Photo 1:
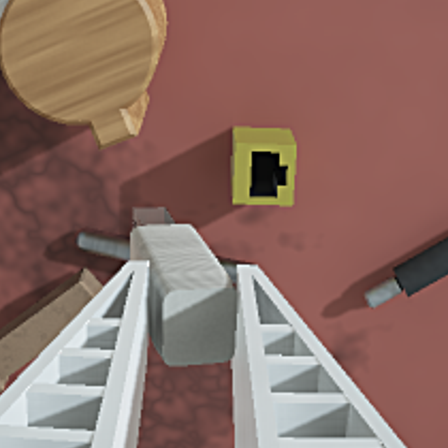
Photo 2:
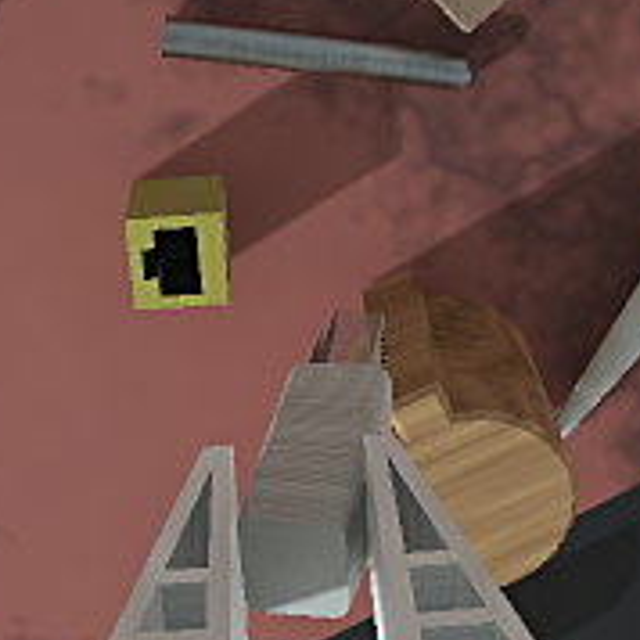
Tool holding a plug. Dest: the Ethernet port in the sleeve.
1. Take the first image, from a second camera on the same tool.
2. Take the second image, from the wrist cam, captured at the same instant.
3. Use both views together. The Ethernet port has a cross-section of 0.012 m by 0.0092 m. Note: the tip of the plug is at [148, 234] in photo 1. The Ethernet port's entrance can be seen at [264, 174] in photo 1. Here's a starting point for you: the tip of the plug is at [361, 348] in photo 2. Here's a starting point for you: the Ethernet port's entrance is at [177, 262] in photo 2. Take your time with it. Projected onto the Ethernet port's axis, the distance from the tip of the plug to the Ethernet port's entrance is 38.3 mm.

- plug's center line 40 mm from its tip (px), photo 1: [190, 309]
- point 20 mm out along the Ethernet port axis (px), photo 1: [270, 200]
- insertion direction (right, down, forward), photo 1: [0.05, -0.31, 0.95]
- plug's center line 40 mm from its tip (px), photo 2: [305, 530]
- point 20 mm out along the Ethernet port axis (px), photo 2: [172, 317]
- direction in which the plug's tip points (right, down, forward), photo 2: [0.18, -0.56, 0.81]
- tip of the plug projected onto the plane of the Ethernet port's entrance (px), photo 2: [343, 237]
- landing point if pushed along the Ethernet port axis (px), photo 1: [158, 180]
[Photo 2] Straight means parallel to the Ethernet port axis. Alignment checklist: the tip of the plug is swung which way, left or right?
right
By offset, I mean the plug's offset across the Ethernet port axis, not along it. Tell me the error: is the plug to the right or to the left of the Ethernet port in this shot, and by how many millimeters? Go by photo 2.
To the right, 26.7 millimeters
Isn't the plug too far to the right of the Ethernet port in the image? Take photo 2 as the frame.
Yes
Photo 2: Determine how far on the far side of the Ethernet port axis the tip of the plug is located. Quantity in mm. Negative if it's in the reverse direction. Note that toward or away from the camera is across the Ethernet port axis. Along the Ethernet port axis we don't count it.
-3.5
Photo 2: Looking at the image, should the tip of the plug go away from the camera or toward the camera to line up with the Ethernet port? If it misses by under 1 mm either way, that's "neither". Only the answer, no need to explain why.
away
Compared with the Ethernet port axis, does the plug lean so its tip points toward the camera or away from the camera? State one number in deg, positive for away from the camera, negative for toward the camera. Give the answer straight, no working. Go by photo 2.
-3
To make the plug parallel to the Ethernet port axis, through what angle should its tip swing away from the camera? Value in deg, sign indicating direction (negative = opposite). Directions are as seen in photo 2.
3
